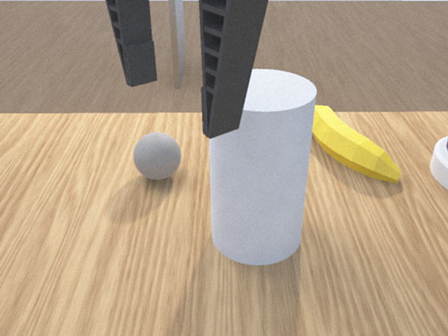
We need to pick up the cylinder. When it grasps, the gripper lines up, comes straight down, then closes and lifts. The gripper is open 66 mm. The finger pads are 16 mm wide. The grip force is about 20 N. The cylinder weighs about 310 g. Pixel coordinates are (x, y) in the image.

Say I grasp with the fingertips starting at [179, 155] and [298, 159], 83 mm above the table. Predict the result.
A finger catches its edge, and pushes it aside.
